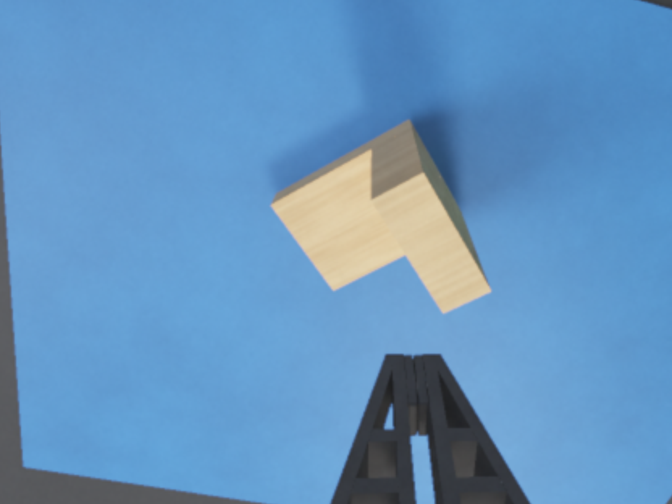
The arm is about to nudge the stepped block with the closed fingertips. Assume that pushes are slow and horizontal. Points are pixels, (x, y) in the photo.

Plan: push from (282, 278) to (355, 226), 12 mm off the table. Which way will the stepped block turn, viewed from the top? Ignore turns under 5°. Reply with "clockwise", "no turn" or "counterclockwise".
no turn
